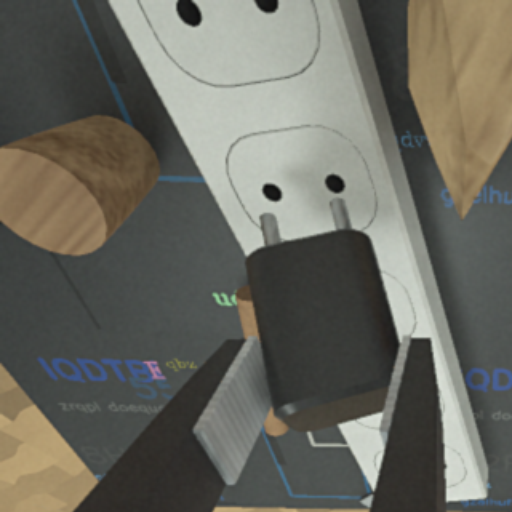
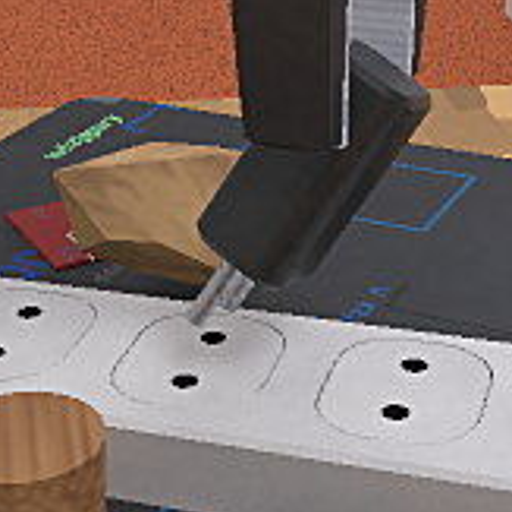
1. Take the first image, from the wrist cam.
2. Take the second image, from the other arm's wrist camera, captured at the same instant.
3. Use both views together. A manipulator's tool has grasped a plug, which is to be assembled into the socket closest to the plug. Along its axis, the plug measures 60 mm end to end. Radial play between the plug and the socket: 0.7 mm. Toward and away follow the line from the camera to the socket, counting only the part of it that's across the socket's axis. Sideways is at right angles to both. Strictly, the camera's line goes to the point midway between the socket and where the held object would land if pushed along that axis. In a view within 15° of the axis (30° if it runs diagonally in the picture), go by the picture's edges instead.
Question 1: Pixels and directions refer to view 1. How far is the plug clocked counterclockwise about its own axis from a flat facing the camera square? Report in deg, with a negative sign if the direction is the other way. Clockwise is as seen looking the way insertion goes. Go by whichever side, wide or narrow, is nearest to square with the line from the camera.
8.8

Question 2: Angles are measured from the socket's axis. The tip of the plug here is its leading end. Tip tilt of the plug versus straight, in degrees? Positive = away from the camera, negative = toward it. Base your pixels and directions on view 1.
-9.6°

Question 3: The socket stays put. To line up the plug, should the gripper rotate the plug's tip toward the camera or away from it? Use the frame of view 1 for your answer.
Rotate the tip 9.6° away from the camera.

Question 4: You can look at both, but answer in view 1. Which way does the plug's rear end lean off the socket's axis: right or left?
Right

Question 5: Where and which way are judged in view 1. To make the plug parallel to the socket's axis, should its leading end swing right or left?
Right

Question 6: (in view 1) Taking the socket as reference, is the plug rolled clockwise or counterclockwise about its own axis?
Clockwise

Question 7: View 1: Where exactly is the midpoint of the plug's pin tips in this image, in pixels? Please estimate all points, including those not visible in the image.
(302,209)

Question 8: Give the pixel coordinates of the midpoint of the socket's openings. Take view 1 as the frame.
(303,188)

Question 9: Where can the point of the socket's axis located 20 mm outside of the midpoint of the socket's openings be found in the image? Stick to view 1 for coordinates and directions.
(280,219)

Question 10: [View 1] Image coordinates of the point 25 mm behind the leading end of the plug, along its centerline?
(320,286)

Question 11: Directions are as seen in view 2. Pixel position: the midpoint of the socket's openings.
(199,358)

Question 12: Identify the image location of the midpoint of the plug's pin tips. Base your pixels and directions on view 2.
(210,314)

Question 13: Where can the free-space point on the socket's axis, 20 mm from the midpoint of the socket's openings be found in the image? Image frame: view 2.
(196,272)

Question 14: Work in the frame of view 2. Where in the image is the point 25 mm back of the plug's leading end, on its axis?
(277,217)

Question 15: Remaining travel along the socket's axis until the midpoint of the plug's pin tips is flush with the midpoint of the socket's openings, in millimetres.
9.8 mm

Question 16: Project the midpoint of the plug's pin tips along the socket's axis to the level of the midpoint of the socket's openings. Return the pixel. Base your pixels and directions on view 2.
(211,355)

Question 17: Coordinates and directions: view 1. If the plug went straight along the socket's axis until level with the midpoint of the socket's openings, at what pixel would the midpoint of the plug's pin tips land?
(312,194)

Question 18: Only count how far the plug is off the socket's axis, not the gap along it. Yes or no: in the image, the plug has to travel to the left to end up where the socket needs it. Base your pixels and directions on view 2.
Yes

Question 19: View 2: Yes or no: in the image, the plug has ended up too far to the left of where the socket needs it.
No
